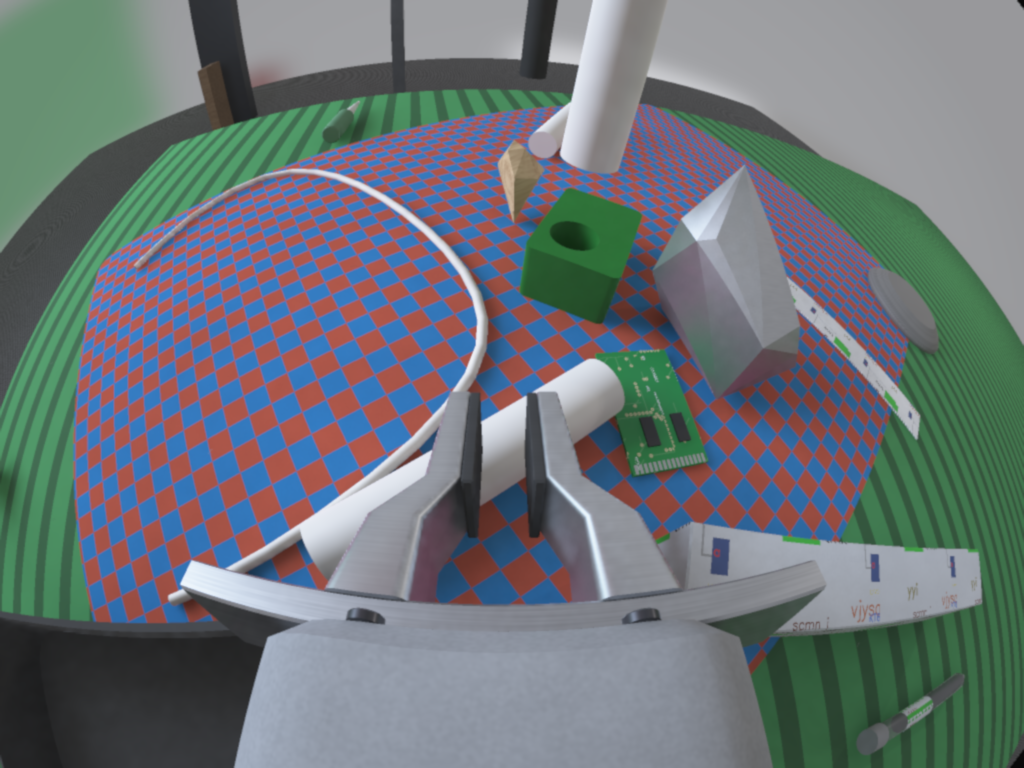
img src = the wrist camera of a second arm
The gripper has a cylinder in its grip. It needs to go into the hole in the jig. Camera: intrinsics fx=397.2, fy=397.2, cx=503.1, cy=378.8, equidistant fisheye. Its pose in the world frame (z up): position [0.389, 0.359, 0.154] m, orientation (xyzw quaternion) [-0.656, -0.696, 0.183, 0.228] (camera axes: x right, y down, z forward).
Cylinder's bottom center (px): (589, 159)
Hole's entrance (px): (574, 235)
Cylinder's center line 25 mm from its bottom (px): (605, 99)
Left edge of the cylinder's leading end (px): (560, 152)
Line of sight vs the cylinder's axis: 68°
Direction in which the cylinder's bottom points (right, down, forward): [-0.11, 0.56, 0.82]
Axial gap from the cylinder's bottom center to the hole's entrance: 39.9 mm
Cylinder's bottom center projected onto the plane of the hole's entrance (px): (570, 241)
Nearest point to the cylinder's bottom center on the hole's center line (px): (593, 155)

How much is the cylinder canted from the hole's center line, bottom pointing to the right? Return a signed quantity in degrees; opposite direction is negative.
-2

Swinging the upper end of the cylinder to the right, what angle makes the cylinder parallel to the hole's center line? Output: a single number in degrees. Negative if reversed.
-2

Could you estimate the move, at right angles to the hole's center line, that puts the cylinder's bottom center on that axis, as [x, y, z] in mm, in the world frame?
[-5.3, 2.3, 0.0]

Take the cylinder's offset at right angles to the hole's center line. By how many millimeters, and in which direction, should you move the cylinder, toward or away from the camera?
5.7 mm away from the camera

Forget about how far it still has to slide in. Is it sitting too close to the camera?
Yes

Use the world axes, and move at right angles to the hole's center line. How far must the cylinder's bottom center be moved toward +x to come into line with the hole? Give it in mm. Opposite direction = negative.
-5.3

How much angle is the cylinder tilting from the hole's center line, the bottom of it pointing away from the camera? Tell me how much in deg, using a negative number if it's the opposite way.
-1

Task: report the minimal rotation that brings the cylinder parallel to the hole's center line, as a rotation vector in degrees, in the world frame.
[2, 0, 0]
